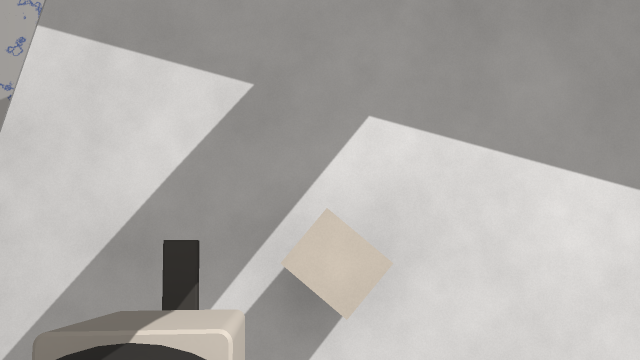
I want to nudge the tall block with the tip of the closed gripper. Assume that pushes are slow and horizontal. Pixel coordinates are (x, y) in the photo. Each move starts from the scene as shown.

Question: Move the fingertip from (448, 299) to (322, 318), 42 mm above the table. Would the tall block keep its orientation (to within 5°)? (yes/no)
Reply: no

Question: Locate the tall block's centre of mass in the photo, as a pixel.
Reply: (336, 263)

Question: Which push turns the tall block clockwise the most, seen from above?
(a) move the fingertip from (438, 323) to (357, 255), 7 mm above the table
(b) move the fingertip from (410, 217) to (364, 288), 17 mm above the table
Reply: (b)
